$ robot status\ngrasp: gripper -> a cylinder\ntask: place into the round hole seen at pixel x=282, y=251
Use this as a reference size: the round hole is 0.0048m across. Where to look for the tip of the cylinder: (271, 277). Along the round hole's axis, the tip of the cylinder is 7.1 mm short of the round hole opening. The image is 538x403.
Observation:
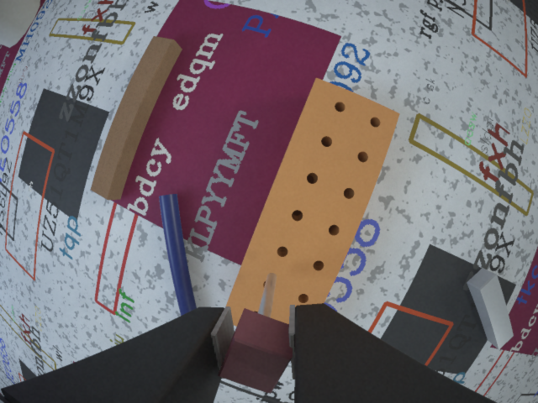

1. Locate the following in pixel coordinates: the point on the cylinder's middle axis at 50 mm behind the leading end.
(257, 349)
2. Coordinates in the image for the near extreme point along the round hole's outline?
(283, 246)
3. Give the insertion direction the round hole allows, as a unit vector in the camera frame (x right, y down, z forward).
[0.05, -0.05, 1.00]
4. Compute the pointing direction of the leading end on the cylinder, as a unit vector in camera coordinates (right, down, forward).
[0.05, -0.10, 0.99]
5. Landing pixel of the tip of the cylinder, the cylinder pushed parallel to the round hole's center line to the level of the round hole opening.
(273, 271)
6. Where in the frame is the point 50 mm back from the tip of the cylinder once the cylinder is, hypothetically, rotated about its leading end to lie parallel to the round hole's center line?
(255, 342)
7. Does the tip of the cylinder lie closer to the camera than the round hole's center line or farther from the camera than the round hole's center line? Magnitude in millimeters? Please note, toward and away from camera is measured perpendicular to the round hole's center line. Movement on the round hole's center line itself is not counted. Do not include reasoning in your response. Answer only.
Farther, 10 mm
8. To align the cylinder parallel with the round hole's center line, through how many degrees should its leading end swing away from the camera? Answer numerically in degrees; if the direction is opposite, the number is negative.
3
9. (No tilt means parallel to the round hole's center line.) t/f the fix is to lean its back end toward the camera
true
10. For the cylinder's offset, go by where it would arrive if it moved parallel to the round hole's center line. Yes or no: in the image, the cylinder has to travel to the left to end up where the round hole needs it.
No
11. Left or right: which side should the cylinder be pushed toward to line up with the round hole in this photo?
right
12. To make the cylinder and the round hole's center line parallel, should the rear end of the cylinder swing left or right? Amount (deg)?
Left, 1 degree
